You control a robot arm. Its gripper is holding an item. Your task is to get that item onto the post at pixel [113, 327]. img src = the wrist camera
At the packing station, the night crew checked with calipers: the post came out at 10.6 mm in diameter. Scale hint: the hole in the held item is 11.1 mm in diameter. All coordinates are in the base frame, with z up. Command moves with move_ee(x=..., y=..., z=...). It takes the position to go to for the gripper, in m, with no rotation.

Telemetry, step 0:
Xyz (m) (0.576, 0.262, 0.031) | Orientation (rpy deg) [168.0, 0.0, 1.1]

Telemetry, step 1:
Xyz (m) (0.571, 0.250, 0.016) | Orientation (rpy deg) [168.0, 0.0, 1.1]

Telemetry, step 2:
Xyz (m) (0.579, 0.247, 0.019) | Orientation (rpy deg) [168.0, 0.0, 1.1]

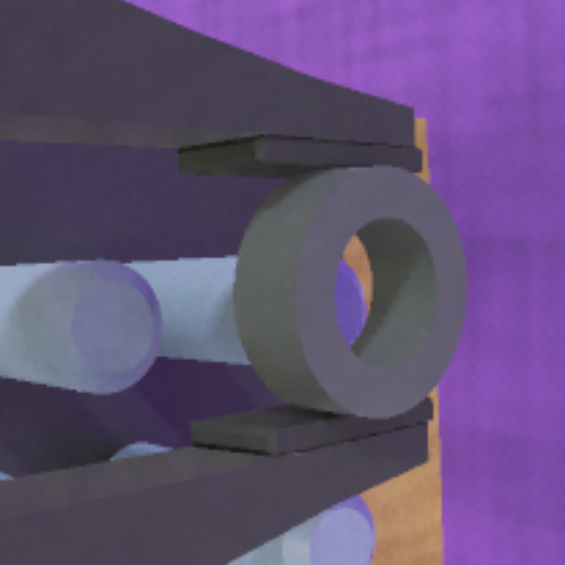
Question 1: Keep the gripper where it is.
move_ee(x=0.579, y=0.247, z=0.019)

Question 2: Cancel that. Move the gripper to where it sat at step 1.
move_ee(x=0.571, y=0.250, z=0.016)
